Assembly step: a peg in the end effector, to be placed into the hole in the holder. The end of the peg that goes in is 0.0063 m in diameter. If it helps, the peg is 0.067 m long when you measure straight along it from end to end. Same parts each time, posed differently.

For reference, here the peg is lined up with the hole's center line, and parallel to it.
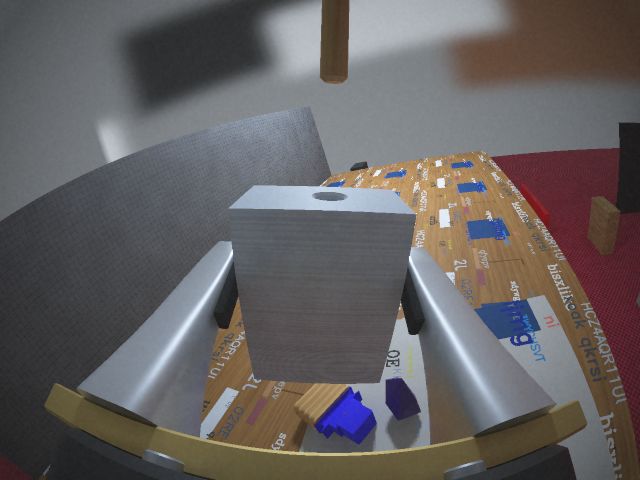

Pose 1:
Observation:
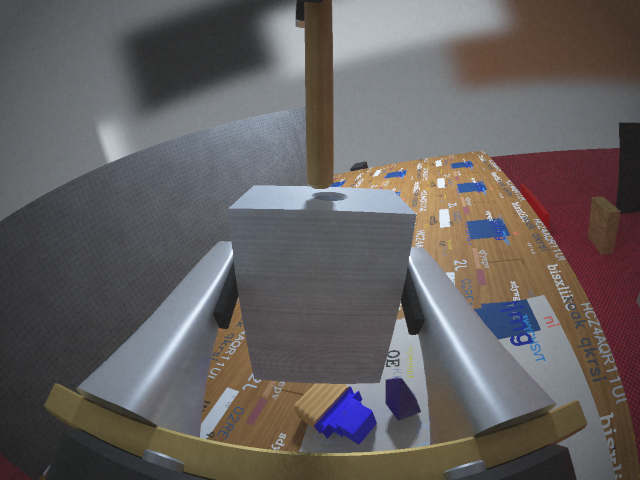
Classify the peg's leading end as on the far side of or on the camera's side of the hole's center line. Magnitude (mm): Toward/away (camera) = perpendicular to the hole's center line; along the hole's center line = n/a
camera's side, 0.3 mm

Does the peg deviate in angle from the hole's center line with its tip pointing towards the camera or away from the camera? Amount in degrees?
0°

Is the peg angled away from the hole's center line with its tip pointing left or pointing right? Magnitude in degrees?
right, 2°
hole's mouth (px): (329, 196)

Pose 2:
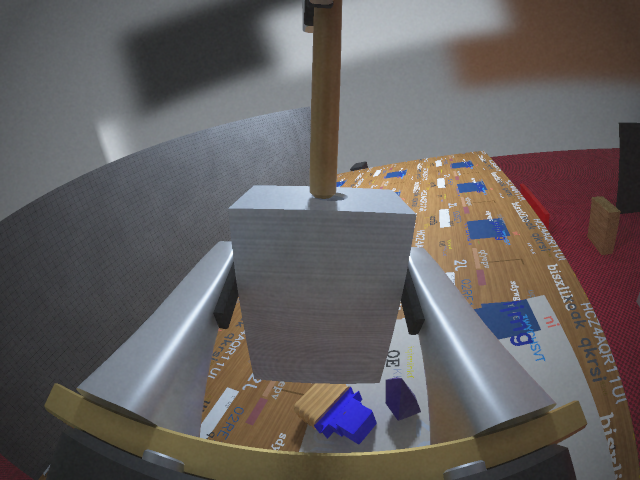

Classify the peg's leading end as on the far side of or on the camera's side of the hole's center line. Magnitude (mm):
camera's side, 1.3 mm

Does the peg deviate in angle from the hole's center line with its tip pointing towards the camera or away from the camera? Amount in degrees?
0°

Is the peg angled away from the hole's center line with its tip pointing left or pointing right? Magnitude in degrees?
0°
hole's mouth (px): (329, 196)

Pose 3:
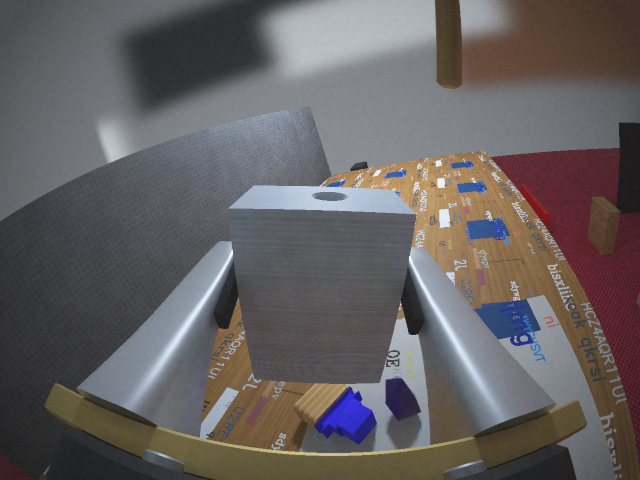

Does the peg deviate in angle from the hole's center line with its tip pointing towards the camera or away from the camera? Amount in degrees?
towards, 2°

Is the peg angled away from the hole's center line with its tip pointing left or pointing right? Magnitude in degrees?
0°
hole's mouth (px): (329, 196)

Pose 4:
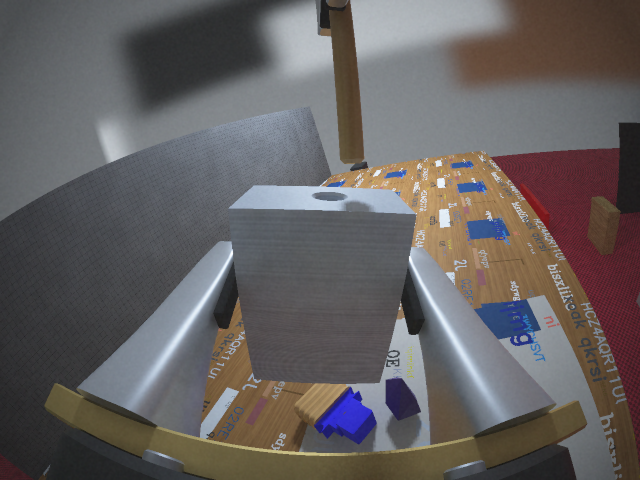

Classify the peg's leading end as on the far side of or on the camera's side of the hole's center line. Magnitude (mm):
far side, 6.7 mm

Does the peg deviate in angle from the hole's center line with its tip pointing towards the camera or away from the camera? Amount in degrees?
towards, 9°

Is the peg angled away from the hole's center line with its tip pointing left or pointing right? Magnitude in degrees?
right, 6°
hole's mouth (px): (329, 196)

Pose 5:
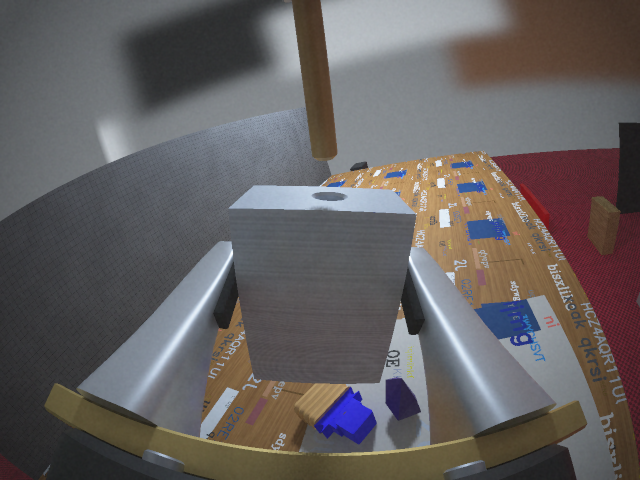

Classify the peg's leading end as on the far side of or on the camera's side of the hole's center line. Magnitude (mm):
far side, 3.8 mm

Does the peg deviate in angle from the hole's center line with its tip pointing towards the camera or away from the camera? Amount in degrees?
away, 10°

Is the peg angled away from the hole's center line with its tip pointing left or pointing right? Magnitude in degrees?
right, 8°
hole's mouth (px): (329, 196)

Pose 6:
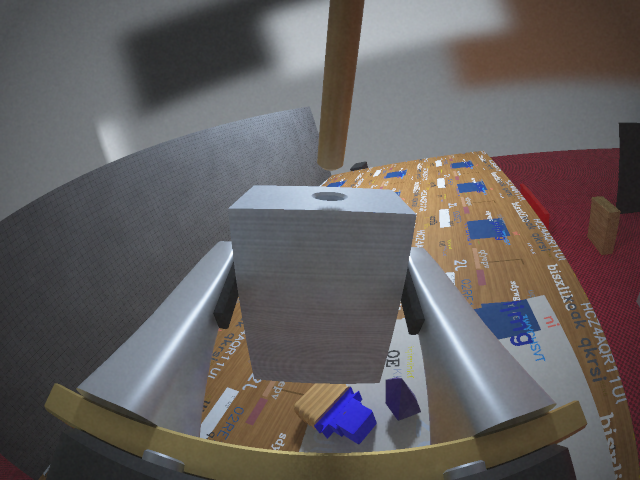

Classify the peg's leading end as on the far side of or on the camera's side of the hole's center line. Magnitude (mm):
far side, 1.9 mm

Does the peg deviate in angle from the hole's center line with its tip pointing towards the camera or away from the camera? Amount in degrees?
away, 24°

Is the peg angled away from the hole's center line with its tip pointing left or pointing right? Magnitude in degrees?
left, 3°
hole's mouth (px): (329, 196)

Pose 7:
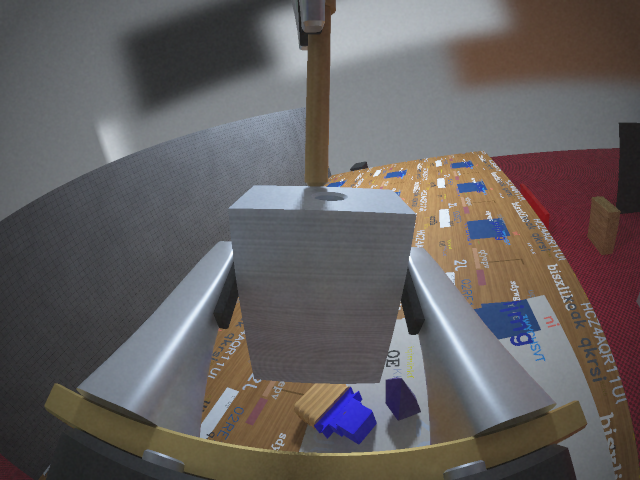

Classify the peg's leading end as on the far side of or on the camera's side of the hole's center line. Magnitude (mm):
far side, 8.9 mm

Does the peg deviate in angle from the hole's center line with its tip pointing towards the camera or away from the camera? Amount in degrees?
towards, 8°

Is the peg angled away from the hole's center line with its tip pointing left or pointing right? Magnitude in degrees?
0°
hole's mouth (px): (329, 196)
